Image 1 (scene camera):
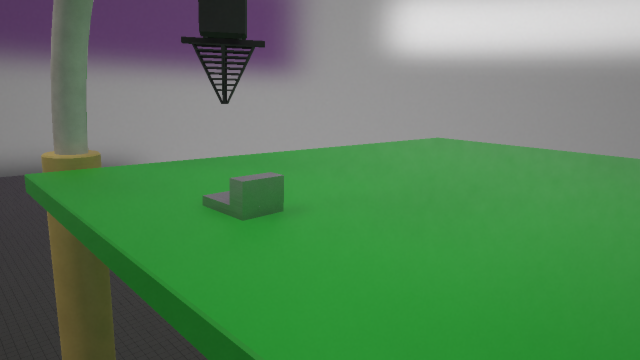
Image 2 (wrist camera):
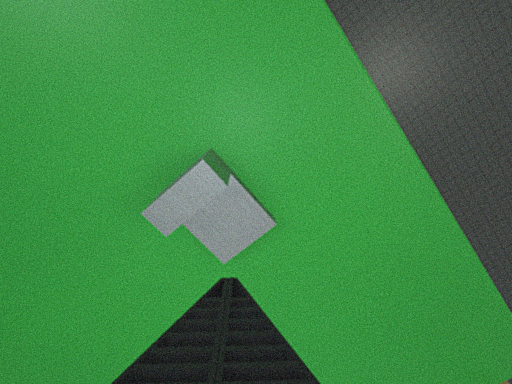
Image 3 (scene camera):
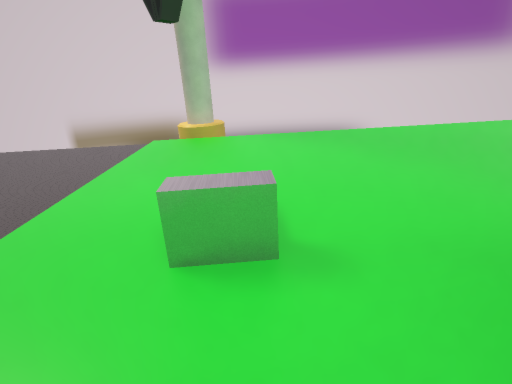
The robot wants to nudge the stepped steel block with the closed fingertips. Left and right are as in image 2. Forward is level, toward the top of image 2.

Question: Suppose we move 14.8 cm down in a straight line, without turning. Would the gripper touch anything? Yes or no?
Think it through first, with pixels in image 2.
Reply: Path of the gripper's tip: (229, 288) to (240, 183)
Height above the table: 12.2 cm to -2.6 cm
After 11.0 cm, a finger hits the stepped steel block at (235, 191).
Answer: Yes
